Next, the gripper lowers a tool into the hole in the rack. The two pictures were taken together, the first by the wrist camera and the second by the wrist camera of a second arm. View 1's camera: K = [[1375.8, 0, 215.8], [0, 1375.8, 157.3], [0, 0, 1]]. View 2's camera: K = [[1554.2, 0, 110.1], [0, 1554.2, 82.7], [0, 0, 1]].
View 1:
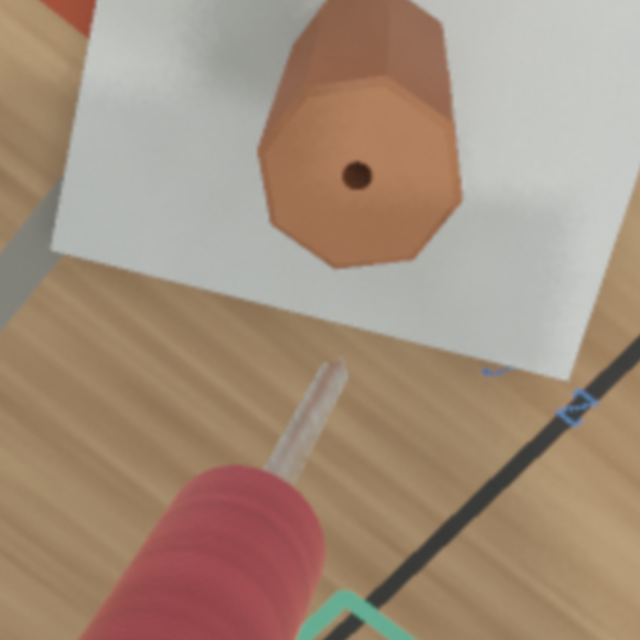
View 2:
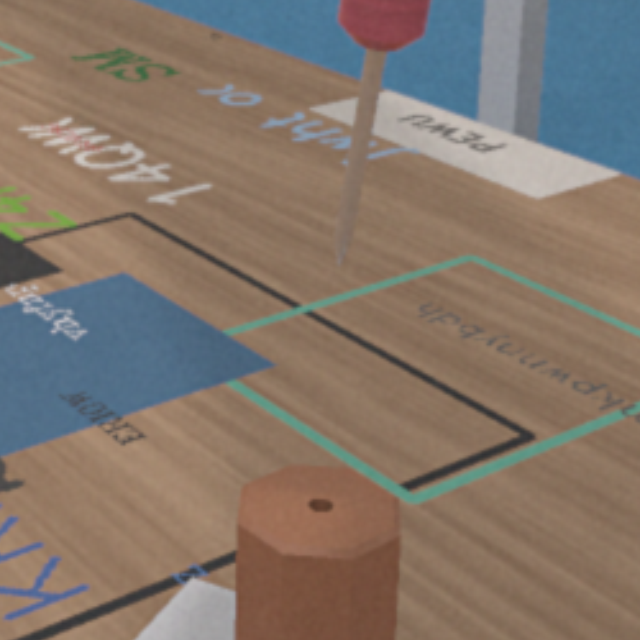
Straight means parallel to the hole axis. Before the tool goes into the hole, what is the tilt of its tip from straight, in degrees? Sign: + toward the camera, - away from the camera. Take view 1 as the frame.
-5.5°

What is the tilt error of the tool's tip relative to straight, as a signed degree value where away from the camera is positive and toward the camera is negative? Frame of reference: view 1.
+5.5°

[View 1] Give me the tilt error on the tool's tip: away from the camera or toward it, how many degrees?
Away from the camera, 5.5°

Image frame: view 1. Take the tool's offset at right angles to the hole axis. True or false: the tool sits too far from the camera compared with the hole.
True

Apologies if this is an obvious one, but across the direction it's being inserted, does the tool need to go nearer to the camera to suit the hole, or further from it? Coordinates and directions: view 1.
nearer

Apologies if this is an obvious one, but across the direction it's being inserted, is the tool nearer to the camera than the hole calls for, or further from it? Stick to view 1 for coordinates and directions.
further

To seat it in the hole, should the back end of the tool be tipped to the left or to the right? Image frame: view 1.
right

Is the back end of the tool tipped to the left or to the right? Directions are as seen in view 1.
left
